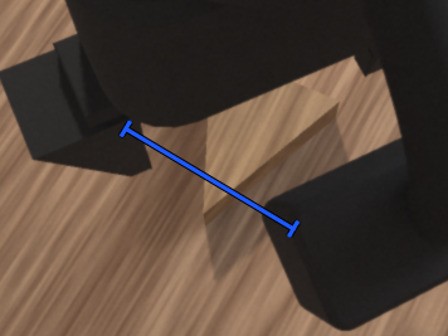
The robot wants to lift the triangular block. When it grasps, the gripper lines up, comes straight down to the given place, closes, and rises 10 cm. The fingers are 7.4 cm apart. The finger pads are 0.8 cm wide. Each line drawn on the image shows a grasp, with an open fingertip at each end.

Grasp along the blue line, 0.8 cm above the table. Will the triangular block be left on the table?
No
